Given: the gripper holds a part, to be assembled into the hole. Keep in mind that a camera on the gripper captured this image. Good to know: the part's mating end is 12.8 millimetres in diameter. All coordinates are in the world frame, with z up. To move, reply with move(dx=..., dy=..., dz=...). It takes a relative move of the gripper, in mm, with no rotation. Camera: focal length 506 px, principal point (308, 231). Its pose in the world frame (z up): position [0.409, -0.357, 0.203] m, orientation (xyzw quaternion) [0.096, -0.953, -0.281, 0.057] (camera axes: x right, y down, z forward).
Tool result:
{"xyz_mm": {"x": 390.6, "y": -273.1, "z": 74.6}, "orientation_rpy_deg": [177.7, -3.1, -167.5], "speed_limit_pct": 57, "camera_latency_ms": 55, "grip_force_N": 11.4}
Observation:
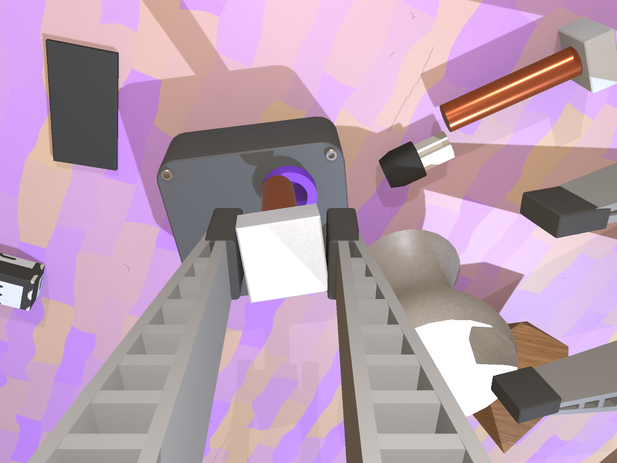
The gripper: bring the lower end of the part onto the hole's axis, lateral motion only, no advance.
move(dx=-6.0, dy=6.0, dz=0.0)
